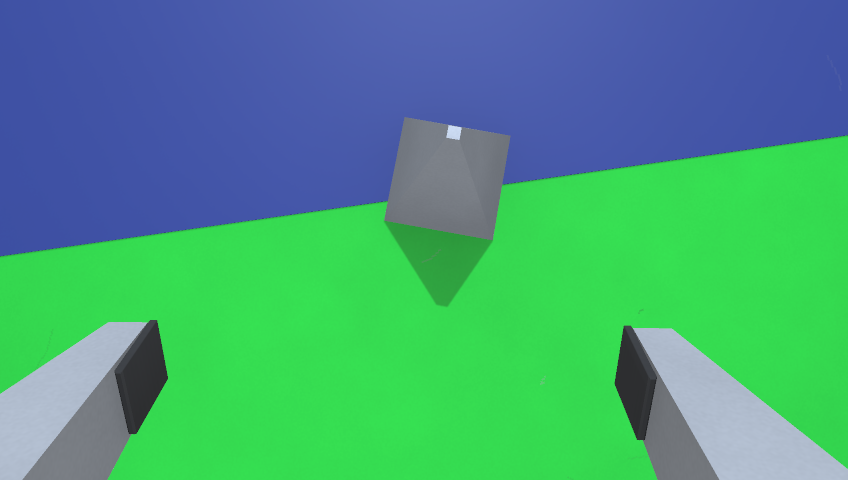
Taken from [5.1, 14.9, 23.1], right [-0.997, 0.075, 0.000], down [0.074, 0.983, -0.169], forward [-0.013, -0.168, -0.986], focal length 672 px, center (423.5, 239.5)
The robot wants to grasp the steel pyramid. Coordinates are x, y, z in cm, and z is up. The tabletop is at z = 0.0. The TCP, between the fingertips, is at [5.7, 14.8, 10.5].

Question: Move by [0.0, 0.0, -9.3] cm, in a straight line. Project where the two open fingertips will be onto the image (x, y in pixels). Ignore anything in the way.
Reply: [274, 351] and [535, 354]

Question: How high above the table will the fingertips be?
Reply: 1.2 cm

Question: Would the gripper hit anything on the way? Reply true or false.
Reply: false

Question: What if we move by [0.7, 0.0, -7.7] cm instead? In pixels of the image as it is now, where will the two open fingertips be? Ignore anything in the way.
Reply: [240, 353] and [521, 356]

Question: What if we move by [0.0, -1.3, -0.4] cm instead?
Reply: [171, 282] and [603, 287]
